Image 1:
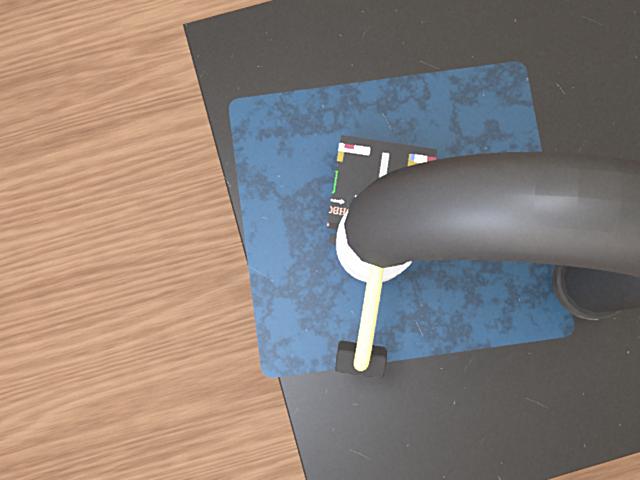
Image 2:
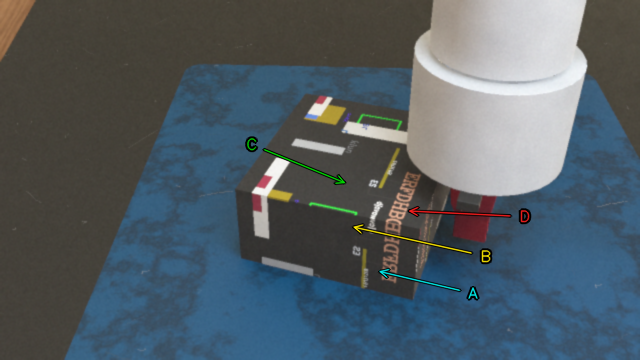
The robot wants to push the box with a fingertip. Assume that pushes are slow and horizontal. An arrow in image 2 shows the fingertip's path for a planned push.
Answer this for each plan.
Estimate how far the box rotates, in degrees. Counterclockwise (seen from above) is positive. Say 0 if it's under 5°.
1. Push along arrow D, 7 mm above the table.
0
